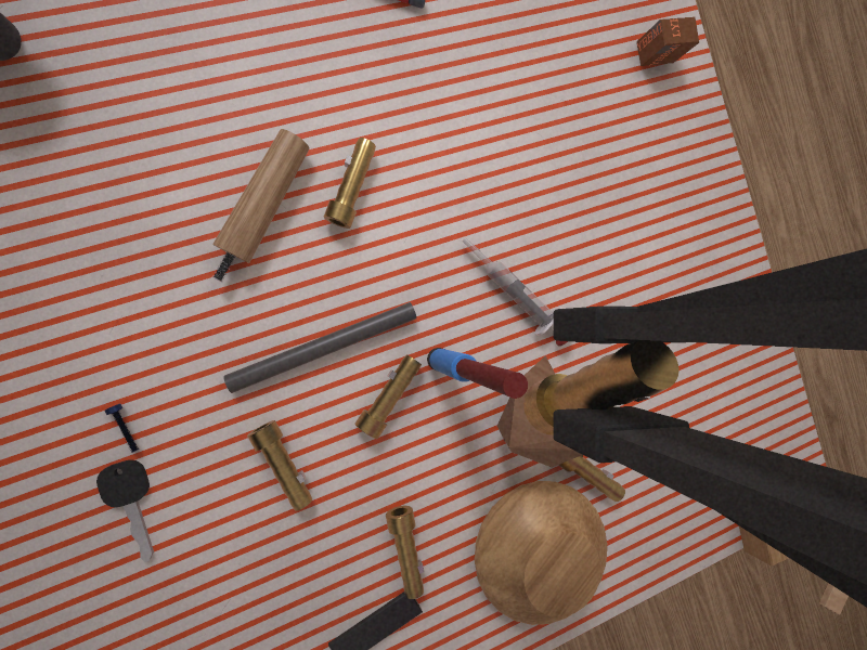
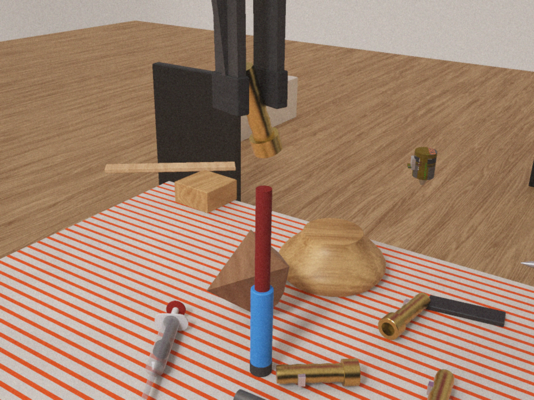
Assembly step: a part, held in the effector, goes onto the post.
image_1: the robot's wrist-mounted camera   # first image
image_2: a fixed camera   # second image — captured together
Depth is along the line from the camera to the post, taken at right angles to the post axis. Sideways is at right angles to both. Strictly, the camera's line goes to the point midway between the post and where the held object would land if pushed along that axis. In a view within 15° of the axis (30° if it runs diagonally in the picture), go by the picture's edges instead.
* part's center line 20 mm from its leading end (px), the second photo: (258, 117)
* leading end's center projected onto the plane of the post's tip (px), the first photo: (521, 396)
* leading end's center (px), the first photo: (548, 407)

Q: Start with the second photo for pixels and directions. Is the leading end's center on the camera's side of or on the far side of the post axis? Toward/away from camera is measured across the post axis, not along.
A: far side

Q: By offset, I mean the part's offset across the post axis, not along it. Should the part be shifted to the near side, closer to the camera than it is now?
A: Yes
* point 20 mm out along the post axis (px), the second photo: (264, 153)

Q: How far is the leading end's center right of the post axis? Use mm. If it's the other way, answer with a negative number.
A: 1.9

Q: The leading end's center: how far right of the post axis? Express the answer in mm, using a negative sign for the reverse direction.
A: 1.9
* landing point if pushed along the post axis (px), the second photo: (267, 185)
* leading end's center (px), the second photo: (268, 149)
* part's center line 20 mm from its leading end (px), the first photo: (582, 393)
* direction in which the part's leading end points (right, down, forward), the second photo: [0.26, 0.78, 0.57]
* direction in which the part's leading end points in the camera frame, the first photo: [-0.20, 0.35, 0.92]
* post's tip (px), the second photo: (264, 188)

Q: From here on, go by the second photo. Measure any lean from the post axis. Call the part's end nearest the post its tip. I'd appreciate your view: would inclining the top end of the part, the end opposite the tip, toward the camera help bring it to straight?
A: No

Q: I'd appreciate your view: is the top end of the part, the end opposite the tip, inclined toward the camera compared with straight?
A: Yes
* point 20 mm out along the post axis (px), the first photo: (541, 394)
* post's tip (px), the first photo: (515, 385)

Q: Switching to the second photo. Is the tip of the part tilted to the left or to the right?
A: The tip is tilted to the right.

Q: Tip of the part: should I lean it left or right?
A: Left.

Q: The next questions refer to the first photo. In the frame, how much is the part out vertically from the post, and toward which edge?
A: 3.1 mm, toward the bottom edge
